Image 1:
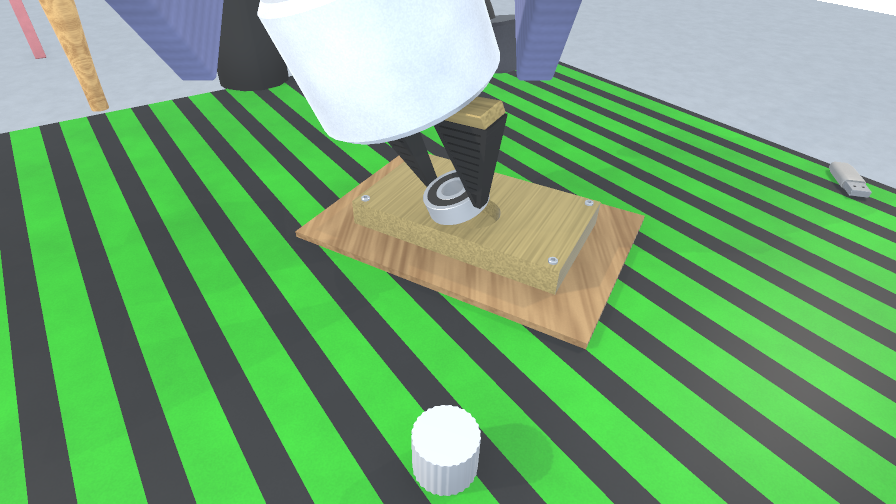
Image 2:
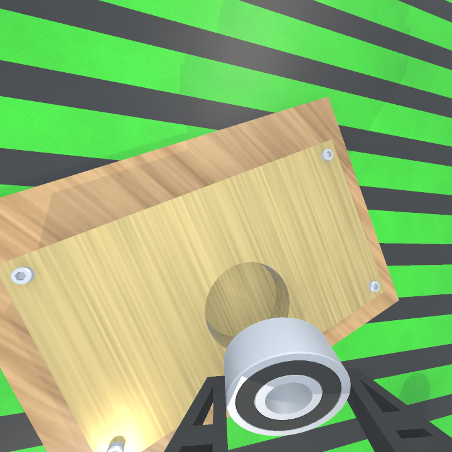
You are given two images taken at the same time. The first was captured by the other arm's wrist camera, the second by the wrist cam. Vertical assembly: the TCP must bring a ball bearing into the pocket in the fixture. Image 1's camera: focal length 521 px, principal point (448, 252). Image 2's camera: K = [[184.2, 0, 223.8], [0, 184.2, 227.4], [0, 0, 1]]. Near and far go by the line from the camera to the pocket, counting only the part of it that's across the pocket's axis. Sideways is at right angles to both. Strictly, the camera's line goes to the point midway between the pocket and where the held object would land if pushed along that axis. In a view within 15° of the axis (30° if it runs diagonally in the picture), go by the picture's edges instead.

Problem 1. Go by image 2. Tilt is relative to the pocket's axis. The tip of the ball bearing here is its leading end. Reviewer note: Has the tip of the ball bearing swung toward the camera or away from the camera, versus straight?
The tip has swung 9° toward the camera.
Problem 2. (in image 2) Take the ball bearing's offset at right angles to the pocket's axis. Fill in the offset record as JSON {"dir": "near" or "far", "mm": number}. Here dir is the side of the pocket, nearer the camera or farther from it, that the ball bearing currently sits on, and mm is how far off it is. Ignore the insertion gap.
{"dir": "far", "mm": 12}
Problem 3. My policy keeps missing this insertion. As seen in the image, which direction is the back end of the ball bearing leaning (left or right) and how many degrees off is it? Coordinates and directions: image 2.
Left, 20 degrees
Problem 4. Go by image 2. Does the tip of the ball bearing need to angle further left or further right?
Further left
